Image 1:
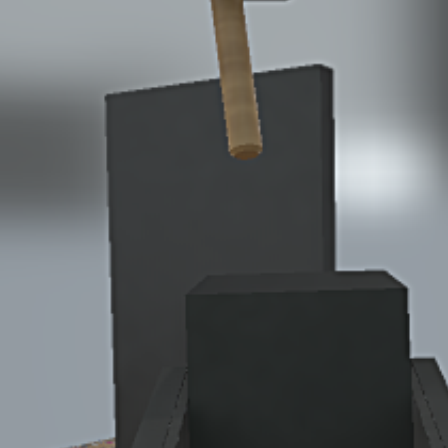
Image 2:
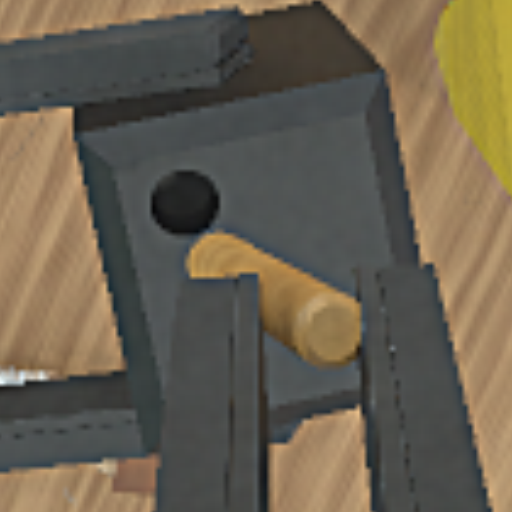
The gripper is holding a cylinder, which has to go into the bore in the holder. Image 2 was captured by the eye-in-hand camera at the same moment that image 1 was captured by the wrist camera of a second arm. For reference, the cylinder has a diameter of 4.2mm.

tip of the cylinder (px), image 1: (246, 155)
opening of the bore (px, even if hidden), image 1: (243, 277)
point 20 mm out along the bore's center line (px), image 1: (238, 119)
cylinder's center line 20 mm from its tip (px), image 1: (228, 11)
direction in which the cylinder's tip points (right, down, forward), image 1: [0.14, 0.97, -0.17]
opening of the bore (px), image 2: (184, 203)
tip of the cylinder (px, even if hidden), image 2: (216, 262)
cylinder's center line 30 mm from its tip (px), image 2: (322, 325)
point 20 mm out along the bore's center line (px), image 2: (200, 269)
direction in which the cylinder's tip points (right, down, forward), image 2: [-0.29, -0.09, 0.95]
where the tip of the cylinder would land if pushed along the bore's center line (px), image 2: (202, 211)
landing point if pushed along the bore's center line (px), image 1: (250, 278)
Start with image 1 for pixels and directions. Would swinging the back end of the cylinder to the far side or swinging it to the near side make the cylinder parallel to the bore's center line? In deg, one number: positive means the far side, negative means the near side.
-9
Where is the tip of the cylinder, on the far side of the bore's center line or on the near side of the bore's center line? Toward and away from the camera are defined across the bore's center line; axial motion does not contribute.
far side
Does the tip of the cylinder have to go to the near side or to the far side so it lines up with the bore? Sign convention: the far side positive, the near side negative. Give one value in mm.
-1.1
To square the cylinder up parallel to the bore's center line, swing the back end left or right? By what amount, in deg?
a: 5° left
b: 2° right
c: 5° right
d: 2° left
c
